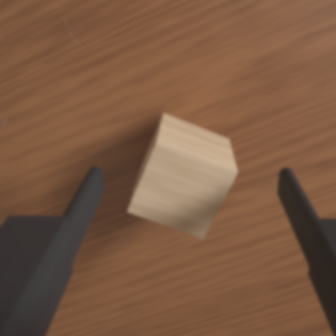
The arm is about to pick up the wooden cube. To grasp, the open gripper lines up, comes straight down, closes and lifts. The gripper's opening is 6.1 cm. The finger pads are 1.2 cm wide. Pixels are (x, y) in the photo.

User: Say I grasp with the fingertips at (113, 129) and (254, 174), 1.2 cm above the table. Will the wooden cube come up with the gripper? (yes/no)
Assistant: yes
